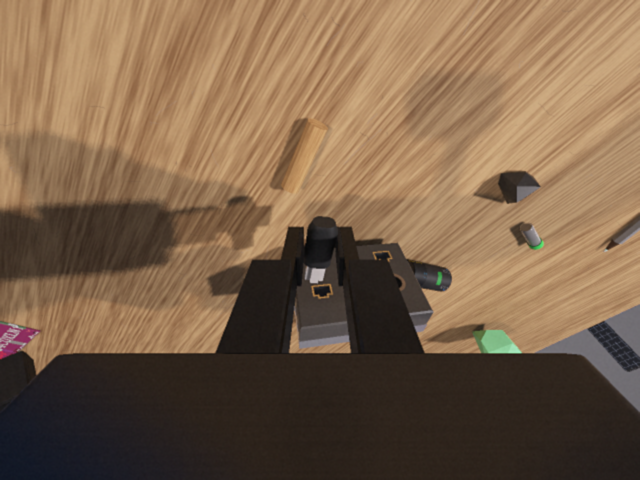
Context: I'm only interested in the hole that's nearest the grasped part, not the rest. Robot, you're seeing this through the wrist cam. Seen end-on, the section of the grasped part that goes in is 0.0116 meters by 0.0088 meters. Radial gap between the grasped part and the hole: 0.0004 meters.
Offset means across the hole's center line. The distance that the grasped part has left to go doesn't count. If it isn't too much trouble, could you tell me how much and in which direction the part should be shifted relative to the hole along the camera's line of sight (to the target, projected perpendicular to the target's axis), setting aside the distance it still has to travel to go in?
5.0 mm away from the camera

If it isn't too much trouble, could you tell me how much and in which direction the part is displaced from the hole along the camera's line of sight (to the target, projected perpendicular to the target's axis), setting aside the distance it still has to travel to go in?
5.0 mm toward the camera

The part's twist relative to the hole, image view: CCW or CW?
CW

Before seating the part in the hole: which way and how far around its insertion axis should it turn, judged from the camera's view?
counterclockwise 9°
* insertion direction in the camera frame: [-0.06, 0.72, 0.70]
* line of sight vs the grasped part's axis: 40°

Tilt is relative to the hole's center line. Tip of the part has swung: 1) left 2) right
1

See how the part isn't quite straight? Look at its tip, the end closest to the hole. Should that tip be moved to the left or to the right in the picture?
Right
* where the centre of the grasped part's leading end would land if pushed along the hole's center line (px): [312, 295]
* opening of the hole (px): [322, 290]
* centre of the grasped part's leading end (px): [313, 276]
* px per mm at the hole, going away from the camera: 1.1
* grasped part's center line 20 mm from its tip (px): [317, 256]

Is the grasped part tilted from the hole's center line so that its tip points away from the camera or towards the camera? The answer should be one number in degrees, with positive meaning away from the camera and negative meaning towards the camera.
-1
